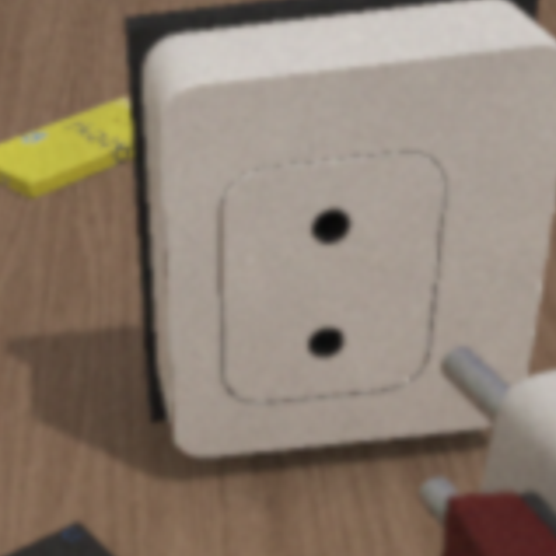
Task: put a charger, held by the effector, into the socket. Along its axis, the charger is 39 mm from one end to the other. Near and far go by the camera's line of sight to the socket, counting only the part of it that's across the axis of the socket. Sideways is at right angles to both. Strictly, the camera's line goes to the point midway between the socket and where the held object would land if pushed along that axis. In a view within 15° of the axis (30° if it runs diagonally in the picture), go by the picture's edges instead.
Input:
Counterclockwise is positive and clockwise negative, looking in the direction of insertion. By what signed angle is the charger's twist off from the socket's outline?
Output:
-3°

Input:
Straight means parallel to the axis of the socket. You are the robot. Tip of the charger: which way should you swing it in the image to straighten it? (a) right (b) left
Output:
a

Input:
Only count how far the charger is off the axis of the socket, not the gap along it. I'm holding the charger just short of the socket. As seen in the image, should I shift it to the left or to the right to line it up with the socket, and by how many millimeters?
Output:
To the left, 5 mm

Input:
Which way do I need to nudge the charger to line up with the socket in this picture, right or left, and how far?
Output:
Left, 5 mm
